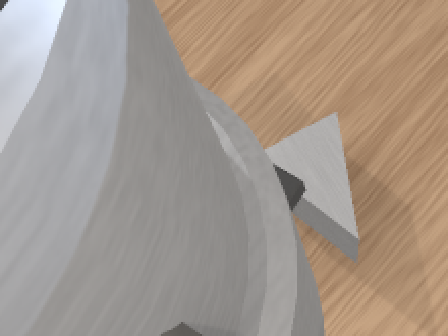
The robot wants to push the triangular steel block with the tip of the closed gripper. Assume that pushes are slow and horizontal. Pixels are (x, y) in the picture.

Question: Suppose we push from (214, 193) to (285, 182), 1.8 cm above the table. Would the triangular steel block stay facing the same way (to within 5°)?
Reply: No.
